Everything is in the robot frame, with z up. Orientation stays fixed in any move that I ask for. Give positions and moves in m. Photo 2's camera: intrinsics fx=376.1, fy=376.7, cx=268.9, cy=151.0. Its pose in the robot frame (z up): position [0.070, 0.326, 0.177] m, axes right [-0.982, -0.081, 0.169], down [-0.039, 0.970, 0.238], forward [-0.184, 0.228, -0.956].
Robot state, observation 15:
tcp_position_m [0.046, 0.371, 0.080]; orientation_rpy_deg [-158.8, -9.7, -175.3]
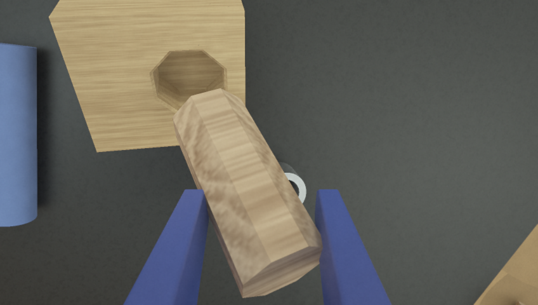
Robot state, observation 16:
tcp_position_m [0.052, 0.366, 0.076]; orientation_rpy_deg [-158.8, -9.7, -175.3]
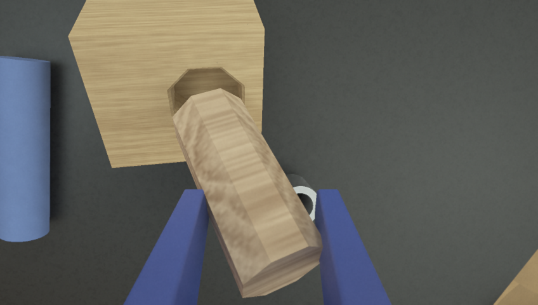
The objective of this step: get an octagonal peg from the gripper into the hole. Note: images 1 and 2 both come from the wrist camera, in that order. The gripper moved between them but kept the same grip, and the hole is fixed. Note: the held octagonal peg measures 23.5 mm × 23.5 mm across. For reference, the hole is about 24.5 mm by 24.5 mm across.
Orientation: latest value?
[-158.8, -9.7, -175.3]

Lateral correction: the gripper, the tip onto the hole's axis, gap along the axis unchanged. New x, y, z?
[0.052, 0.365, 0.076]
